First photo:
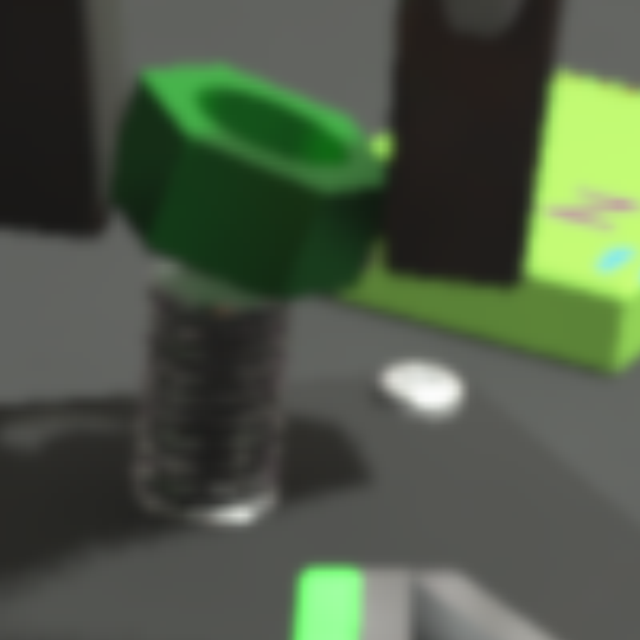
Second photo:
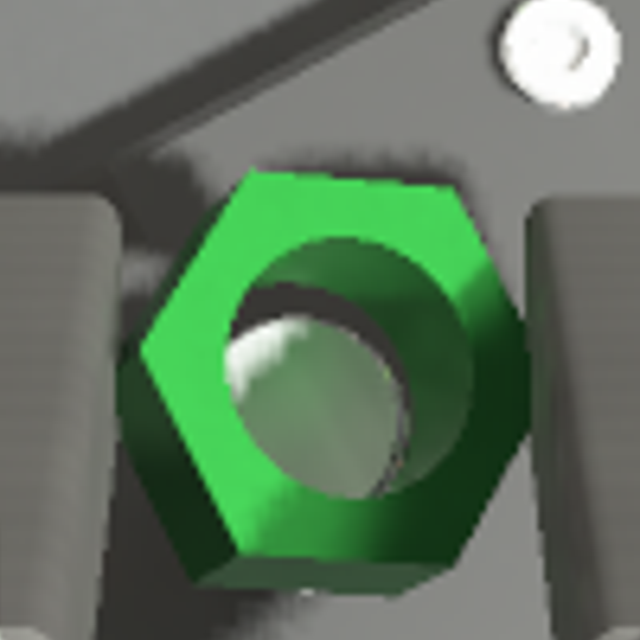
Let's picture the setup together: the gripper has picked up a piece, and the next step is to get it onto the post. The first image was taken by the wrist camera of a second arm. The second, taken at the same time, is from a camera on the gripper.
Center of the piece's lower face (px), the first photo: (225, 240)
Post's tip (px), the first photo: (222, 279)
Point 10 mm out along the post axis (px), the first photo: (238, 97)
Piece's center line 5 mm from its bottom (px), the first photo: (259, 156)
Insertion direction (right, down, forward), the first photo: [-0.10, 0.92, 0.39]
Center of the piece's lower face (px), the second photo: (295, 406)
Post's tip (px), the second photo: (296, 422)
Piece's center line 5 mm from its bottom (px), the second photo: (335, 376)
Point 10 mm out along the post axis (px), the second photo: (295, 358)
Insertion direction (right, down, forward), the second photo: [0.00, 0.46, 0.89]
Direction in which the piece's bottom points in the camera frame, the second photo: [-0.28, 0.44, 0.85]
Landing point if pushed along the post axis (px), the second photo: (295, 418)
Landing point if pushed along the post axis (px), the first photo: (222, 278)
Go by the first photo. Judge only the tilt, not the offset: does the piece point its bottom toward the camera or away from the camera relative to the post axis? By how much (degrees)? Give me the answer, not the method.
Away, 2 degrees
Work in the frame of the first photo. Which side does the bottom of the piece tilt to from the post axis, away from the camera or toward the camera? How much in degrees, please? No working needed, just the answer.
Away, 2 degrees
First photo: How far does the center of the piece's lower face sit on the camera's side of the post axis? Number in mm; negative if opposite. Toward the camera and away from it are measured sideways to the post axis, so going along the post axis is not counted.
-0.1
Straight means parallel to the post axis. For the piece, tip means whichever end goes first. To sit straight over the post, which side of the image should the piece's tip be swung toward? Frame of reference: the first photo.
Right
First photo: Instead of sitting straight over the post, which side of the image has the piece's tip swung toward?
Left
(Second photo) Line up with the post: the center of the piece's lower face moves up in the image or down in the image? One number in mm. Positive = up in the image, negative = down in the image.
-0.1
